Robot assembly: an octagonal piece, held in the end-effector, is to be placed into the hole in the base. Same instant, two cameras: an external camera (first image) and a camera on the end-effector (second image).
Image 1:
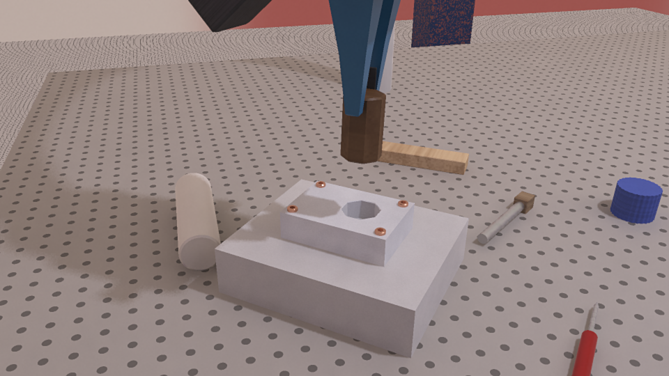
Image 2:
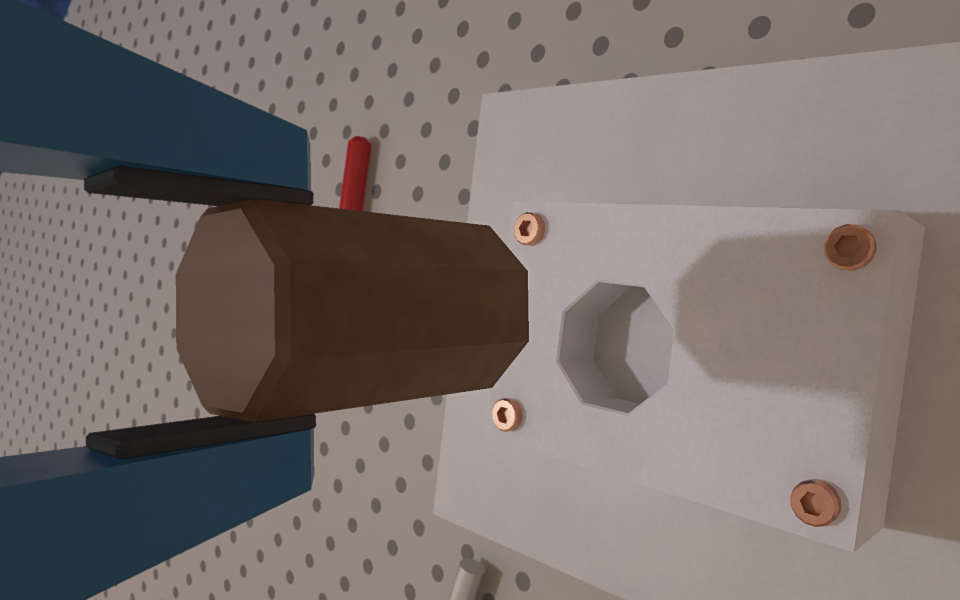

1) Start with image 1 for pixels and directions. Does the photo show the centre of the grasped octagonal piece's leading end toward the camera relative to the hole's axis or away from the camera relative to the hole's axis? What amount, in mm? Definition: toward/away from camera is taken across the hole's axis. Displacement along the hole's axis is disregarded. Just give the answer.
toward, 5 mm

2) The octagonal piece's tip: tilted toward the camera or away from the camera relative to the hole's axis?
toward

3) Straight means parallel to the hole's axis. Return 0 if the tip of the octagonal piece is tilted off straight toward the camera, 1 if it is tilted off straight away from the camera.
0

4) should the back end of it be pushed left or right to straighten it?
left

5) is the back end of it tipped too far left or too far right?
right
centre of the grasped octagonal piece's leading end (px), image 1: (360, 157)
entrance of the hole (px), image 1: (360, 209)
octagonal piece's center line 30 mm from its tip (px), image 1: (364, 106)
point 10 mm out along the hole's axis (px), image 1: (361, 194)
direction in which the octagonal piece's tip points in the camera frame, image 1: [-0.04, 0.91, 0.42]
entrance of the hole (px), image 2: (611, 346)
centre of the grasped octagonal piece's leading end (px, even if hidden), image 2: (471, 306)
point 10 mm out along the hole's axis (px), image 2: (581, 346)
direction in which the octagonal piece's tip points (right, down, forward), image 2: [0.68, 0.00, 0.74]
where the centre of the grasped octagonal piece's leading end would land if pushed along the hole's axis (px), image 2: (609, 315)
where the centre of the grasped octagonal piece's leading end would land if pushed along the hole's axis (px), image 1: (359, 213)

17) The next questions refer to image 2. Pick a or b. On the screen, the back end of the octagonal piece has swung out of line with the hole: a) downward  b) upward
a

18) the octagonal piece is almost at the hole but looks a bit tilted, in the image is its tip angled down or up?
its tip is angled up.
